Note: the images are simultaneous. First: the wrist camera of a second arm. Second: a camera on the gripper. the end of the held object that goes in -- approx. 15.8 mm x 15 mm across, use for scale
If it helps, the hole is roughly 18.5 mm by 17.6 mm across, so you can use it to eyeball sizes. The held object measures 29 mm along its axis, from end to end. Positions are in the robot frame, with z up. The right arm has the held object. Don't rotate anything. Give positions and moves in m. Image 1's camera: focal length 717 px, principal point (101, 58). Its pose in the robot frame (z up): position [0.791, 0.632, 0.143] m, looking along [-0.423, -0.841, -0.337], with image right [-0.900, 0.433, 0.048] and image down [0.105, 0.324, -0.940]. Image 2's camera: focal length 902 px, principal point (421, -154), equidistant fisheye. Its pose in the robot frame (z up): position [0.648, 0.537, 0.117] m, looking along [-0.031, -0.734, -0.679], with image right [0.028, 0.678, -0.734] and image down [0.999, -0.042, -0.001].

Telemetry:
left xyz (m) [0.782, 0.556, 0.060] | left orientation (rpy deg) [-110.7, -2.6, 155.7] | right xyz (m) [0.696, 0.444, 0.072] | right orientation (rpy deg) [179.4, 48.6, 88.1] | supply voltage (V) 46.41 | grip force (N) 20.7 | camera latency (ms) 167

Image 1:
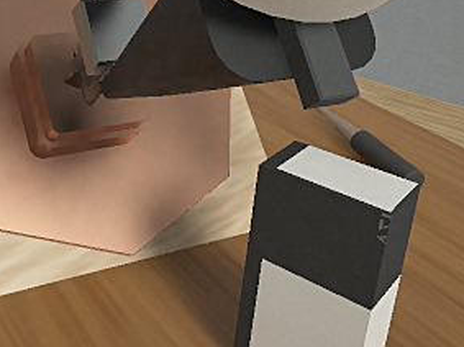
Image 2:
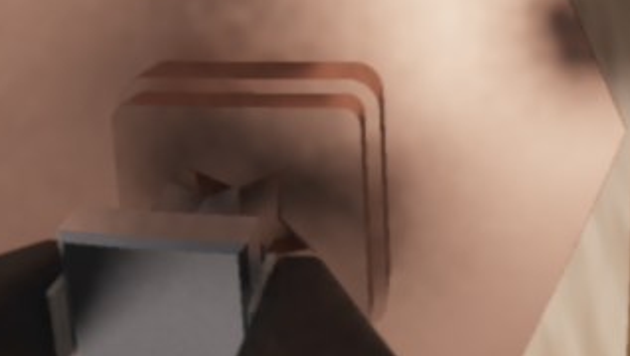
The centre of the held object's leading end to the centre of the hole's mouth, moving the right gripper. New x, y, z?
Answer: [0.696, 0.447, 0.069]
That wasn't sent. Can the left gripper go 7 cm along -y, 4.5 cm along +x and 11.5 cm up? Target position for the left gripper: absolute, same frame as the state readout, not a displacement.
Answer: [0.827, 0.486, 0.175]
